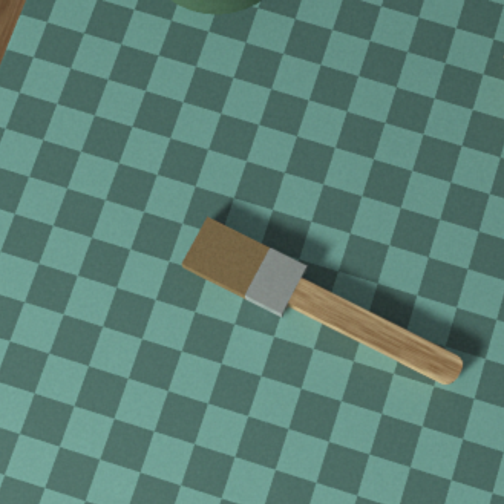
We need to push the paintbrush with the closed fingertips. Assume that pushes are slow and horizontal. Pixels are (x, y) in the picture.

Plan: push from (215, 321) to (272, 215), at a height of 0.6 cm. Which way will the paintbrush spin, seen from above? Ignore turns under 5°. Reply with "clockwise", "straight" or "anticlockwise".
clockwise
